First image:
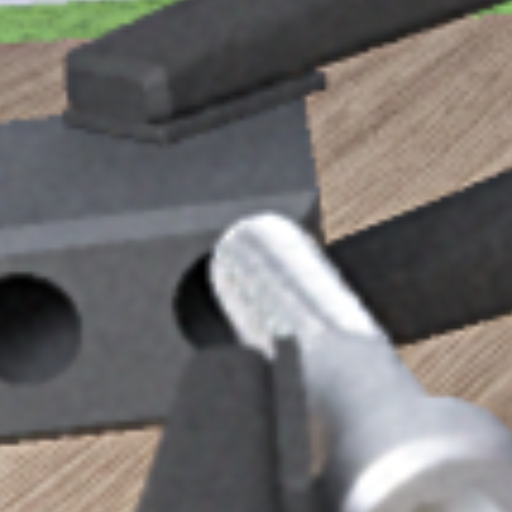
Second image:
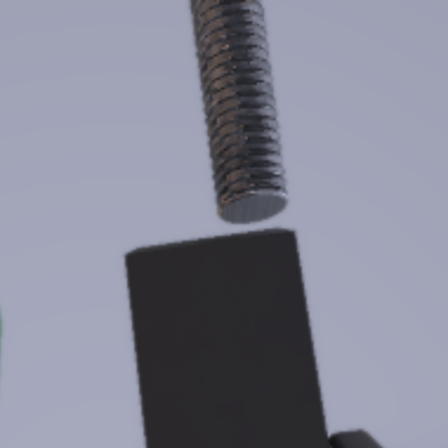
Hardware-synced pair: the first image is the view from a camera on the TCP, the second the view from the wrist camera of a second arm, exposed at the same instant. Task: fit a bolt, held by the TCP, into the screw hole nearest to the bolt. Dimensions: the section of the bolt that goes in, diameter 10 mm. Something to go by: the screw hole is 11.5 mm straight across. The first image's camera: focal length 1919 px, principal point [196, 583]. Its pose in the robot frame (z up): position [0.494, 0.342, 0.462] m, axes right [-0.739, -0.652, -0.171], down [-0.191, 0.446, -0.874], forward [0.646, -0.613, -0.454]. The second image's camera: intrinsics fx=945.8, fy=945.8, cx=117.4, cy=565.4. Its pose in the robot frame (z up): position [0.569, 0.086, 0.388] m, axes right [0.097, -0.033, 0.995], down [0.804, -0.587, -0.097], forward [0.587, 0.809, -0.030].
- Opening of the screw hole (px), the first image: [233, 305]
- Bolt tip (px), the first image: [263, 266]
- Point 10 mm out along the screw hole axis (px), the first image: [234, 343]
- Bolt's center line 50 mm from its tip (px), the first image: [411, 490]
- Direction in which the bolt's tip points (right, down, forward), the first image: [-0.17, -0.45, 0.88]
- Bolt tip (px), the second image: [253, 209]
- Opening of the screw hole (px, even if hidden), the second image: [218, 265]
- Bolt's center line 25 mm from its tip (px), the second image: [229, 32]
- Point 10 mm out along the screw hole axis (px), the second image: [209, 201]
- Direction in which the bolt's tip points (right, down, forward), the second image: [0.12, 0.99, -0.05]
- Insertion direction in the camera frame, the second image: [0.10, 0.97, -0.23]
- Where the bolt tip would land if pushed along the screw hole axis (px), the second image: [258, 246]
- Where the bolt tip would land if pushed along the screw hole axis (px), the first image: [262, 247]

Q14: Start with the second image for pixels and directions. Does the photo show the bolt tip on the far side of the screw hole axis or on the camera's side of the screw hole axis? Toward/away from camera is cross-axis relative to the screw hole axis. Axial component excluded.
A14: Camera's side

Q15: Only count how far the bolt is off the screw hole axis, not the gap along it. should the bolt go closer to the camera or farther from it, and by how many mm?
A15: farther from the camera, 2.8 mm

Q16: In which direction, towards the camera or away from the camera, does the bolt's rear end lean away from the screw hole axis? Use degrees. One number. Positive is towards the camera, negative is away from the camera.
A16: 10.4

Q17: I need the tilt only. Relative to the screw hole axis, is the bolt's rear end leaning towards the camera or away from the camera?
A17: Towards
